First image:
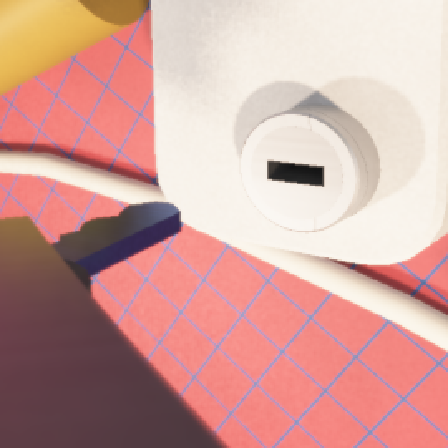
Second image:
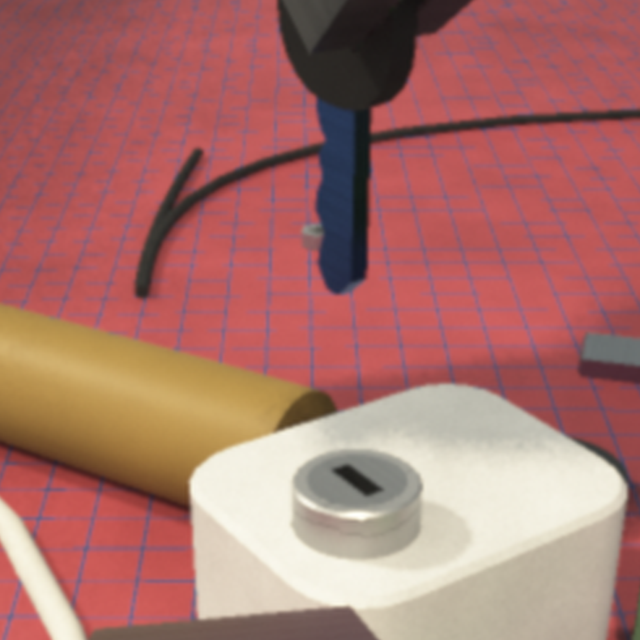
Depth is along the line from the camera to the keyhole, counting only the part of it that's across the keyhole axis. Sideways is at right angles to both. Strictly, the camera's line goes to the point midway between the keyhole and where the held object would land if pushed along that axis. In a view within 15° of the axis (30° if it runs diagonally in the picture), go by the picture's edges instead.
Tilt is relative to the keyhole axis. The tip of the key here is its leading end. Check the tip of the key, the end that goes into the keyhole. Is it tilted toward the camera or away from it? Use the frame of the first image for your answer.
Away from it

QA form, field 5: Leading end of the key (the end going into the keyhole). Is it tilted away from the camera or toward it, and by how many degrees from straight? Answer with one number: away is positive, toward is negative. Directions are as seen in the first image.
2°

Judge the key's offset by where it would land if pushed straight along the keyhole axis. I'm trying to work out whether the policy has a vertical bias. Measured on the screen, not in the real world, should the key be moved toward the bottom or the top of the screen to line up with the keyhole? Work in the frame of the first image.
Bottom

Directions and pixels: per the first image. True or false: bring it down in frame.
True

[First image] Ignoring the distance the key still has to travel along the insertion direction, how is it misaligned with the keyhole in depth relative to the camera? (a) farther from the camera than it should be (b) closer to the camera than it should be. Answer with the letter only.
a

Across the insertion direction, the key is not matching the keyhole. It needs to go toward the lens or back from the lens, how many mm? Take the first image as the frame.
Toward the lens, 4 mm.
